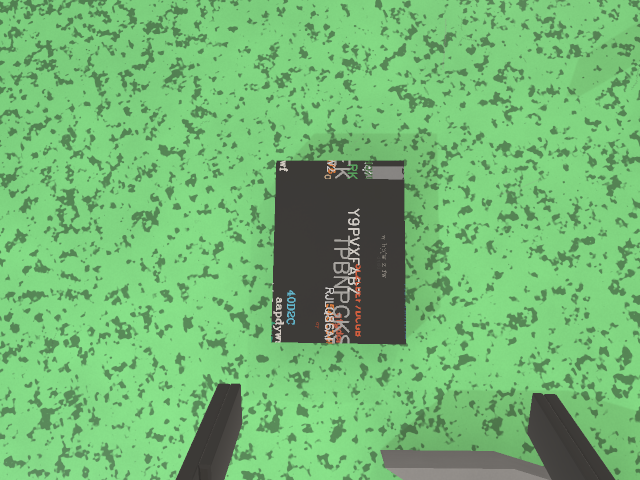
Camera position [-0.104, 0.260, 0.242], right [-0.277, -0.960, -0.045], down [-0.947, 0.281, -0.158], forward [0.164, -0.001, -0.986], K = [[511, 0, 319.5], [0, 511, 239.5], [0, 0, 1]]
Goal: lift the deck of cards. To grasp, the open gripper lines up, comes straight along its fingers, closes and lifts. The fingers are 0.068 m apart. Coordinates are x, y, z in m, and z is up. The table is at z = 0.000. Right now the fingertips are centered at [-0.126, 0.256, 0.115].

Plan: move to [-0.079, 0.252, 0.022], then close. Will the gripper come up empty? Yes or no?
Yes
